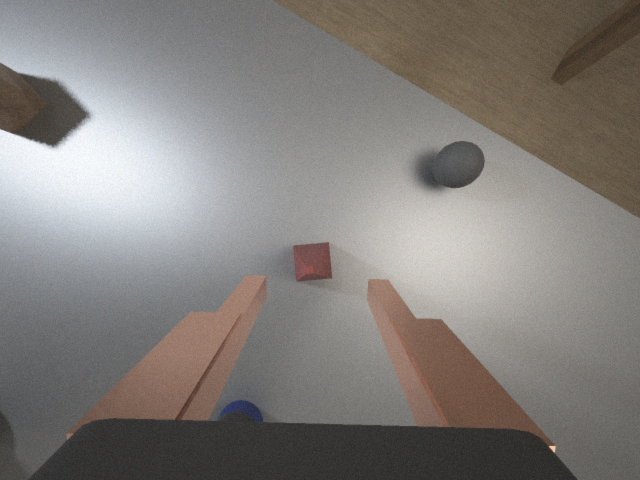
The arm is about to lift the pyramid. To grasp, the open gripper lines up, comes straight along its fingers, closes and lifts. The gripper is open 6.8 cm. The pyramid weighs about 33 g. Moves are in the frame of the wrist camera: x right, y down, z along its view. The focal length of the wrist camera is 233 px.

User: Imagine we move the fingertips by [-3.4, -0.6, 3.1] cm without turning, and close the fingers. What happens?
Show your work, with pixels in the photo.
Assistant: Open fingertips: [233, 271] and [317, 273]
Their height above the table: 3.4 cm
Way in: a finger hits the pyramid at [317, 275].
Answer: A finger hits the pyramid on the way in.

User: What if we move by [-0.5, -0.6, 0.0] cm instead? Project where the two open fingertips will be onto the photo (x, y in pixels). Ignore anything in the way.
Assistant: [259, 276] and [360, 279]

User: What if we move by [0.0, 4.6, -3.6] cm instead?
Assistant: [251, 388] and [381, 392]

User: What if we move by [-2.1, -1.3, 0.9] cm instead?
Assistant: [240, 265] and [335, 268]

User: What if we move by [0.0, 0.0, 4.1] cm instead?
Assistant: [277, 276] and [357, 278]
